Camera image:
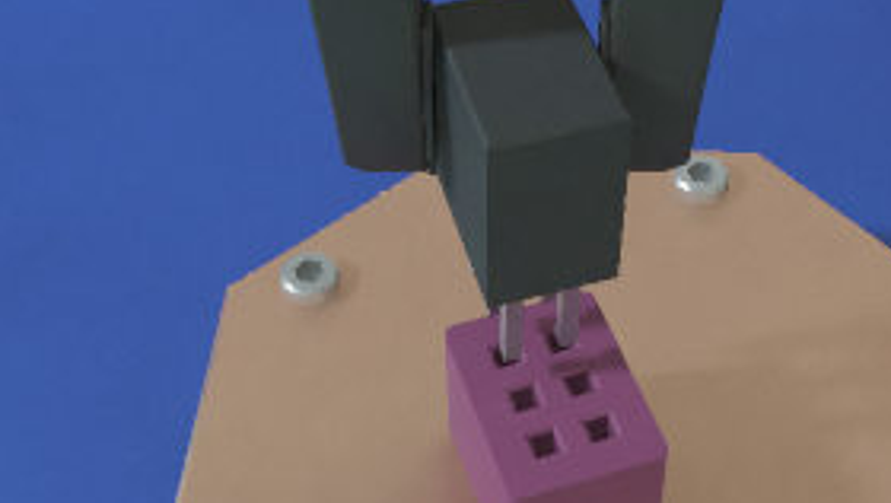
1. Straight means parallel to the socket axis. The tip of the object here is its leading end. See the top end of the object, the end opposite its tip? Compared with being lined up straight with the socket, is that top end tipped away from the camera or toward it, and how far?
Toward the camera, 2 degrees.
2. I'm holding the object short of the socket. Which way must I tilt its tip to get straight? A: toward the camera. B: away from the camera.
A
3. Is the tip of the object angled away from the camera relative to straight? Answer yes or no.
yes
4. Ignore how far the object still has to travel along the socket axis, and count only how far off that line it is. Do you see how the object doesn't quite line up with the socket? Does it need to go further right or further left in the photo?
It needs to go further right.
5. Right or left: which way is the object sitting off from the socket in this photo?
left
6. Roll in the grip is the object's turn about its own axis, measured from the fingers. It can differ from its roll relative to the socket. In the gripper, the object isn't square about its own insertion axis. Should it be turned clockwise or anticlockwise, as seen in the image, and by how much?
clockwise, 17°
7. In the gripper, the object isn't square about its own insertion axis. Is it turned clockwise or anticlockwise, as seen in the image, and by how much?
anticlockwise, 17°
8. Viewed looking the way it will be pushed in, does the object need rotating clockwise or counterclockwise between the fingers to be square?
clockwise
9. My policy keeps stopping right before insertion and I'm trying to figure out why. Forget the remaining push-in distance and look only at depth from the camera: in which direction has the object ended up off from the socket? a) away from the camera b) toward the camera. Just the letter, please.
a
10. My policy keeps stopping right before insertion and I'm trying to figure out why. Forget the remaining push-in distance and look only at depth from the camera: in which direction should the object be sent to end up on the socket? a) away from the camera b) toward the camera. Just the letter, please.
b
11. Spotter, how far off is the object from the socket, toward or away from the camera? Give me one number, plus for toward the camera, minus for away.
-7.3 mm
